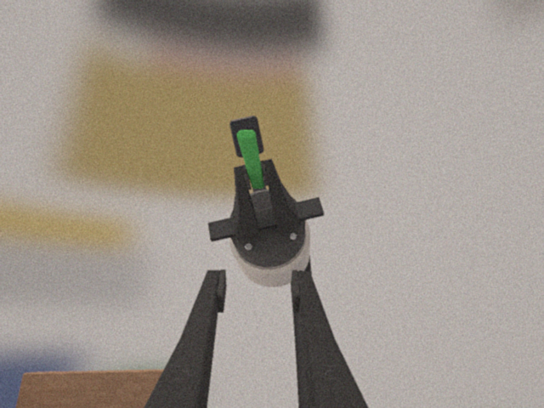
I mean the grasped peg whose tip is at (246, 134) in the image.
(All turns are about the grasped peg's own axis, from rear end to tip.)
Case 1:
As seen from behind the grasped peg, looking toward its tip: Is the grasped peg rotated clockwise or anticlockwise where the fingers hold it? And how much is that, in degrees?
11.2 degrees anticlockwise
